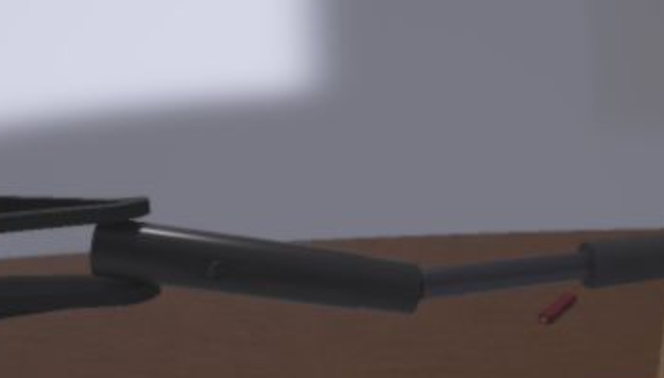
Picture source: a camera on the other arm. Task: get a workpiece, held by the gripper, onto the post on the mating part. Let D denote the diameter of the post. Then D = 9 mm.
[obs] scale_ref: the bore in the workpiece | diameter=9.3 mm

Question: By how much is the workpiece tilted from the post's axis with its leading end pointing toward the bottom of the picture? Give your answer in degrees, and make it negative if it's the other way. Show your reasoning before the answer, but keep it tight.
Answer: Leading end at [413, 289]
50 mm back along its center line: [231, 264]
If it were straight, that would be at [230, 309]
The difference has a component of 44.3 px toward the top of the picture
At about 3.83 px/mm, that's 44.3 / 3.83 = 11.6 mm
Its back end leans asin(11.6 / 50) = 13° that way, so its leading end points toward the bottom of the picture
So: +13

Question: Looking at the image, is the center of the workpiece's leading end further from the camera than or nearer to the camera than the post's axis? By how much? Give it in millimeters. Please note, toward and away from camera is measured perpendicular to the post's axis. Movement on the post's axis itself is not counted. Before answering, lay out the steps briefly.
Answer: Leading end at [413, 289], post at [418, 284]
Gap along the axis ≈ 1.8 mm
Pushed straight on, it lands at [419, 288]
Its miss has a component of 0.6 px nearer to the camera
Scale that way ≈ 0.98 px/mm
Offset = 0.6 / 0.98 = 0.6 mm
So: 0.6 mm nearer

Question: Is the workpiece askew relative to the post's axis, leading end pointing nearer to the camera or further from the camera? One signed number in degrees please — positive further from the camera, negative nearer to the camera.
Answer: +3

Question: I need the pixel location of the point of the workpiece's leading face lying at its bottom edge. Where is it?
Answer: [410, 315]

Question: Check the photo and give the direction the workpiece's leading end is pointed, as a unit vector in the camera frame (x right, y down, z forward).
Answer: [0.96, 0.13, 0.26]
